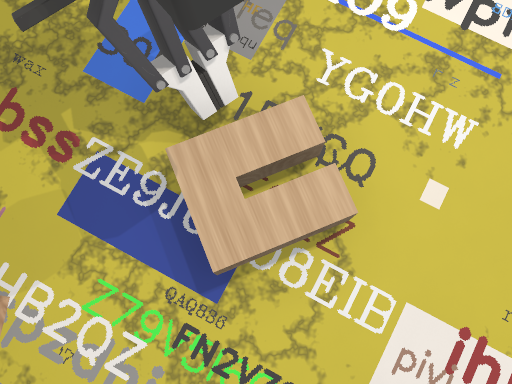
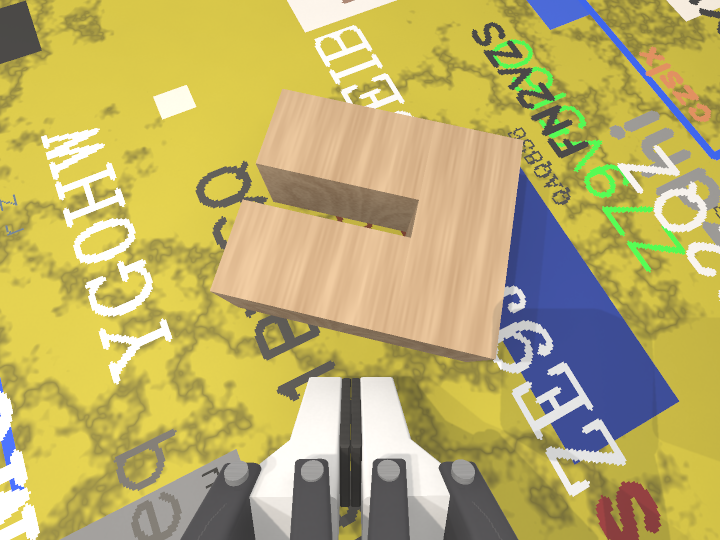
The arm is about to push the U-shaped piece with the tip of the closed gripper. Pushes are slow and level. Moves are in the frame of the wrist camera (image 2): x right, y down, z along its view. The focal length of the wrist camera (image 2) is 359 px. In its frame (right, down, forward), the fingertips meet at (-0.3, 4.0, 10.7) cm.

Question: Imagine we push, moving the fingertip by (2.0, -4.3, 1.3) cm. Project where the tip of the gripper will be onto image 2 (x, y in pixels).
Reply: (411, 262)

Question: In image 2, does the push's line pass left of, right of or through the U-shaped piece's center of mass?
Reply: Right of it

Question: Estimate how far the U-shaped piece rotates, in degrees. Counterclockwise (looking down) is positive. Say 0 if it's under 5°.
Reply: 18

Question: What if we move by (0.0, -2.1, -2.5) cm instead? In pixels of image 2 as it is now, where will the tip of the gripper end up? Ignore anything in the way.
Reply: (348, 353)

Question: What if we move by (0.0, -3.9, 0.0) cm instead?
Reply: (349, 274)
